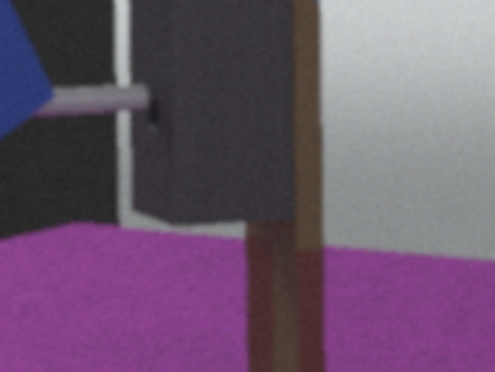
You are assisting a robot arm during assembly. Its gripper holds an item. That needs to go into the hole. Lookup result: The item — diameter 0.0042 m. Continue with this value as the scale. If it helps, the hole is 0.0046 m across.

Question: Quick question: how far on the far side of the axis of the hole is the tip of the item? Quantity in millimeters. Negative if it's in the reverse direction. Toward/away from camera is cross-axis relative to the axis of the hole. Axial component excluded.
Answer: -0.6

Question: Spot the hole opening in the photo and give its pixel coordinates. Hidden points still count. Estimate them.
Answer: (152, 113)

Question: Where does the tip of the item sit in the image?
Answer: (146, 96)

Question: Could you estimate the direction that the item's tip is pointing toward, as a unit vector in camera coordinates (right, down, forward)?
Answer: [0.97, -0.05, 0.22]

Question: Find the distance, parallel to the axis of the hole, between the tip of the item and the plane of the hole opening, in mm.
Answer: 1.0 mm

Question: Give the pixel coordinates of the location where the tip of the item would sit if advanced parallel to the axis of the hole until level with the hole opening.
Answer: (152, 96)

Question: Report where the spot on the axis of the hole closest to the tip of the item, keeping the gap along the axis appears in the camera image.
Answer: (146, 114)

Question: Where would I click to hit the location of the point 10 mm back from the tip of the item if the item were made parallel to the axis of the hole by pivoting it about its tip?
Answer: (90, 100)
